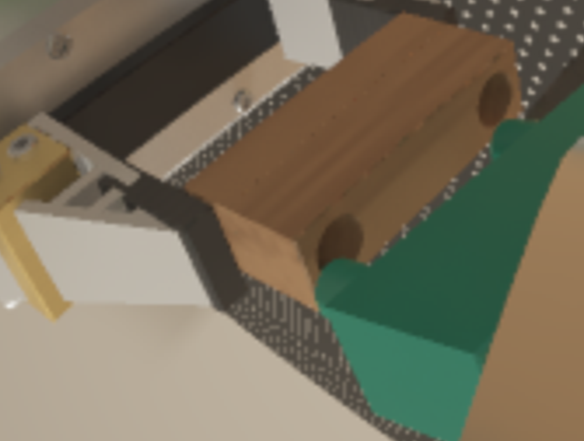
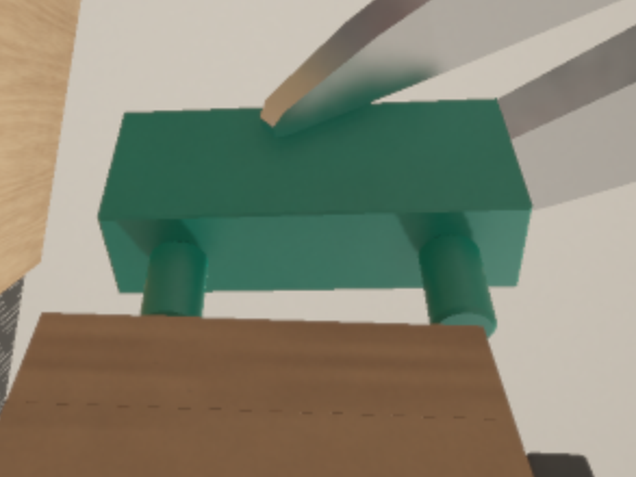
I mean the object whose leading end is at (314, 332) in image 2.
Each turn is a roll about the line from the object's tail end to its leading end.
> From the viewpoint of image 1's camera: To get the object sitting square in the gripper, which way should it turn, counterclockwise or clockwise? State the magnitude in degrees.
Clockwise, 6.4°
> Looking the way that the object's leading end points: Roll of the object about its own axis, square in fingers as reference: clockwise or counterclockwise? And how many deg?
Counterclockwise, 6.4°
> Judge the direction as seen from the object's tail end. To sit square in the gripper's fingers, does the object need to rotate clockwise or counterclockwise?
Clockwise
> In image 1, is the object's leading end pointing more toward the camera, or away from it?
Away
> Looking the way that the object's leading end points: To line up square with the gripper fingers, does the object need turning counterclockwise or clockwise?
Clockwise
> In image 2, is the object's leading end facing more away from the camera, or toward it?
Toward
